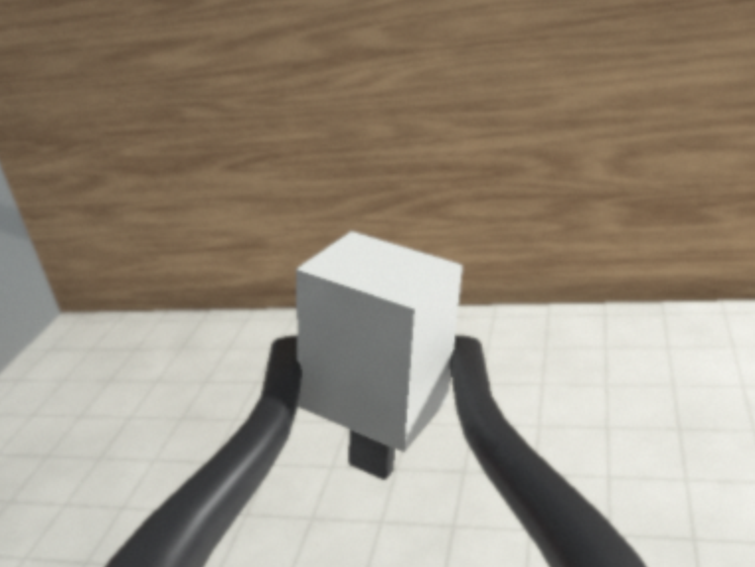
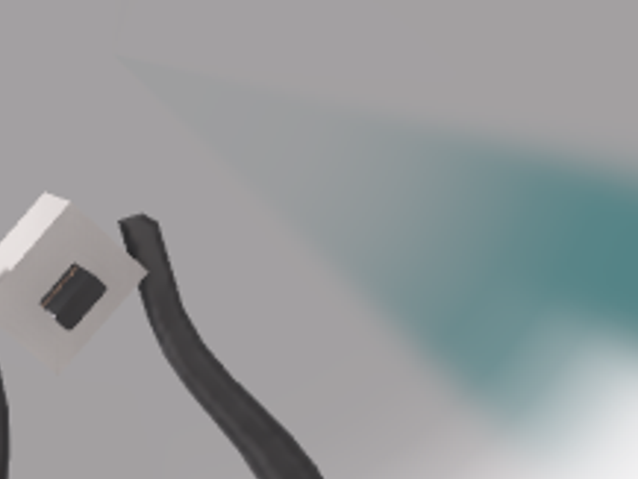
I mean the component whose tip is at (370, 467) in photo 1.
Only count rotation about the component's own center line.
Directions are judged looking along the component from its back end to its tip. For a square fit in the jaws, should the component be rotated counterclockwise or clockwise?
counterclockwise
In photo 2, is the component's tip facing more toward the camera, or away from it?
toward
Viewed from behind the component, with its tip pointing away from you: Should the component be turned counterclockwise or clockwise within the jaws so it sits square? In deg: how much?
counterclockwise, 31°
